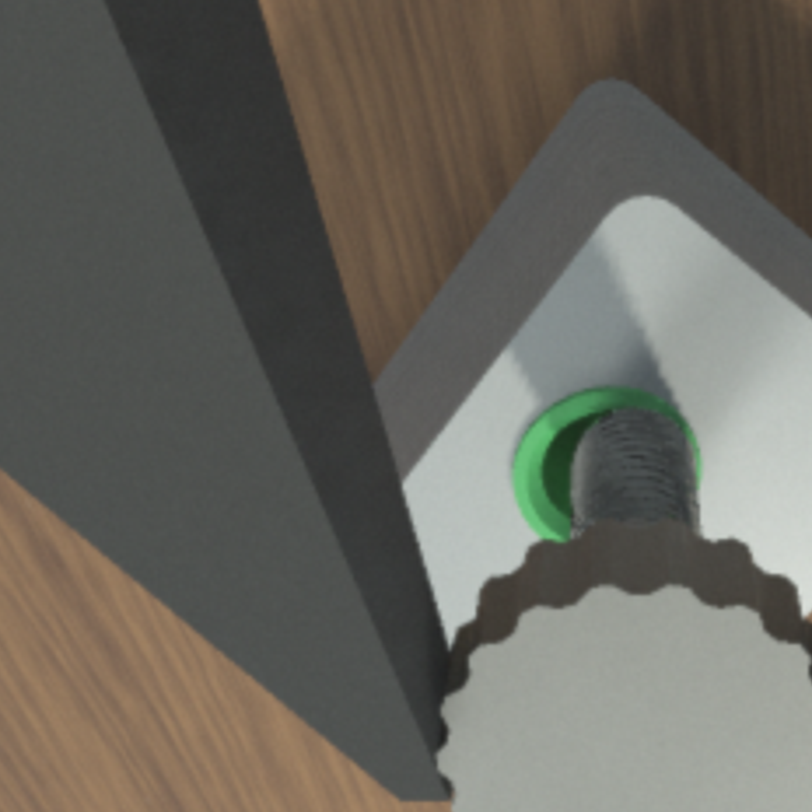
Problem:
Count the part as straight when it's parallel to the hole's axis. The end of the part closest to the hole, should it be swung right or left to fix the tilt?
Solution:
It should be swung left.

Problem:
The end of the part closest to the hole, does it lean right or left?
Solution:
It leans right.

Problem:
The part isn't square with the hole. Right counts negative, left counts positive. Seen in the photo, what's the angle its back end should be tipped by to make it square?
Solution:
-5°

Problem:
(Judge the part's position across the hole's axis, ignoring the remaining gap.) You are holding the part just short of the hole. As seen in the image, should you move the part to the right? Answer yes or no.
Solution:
No

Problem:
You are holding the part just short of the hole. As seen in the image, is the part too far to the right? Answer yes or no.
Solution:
Yes

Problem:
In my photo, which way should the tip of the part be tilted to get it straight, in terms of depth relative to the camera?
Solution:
Toward the camera

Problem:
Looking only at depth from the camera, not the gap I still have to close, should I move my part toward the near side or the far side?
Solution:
Toward the far side.

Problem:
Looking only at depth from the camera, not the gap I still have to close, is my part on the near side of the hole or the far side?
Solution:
It's on the near side.
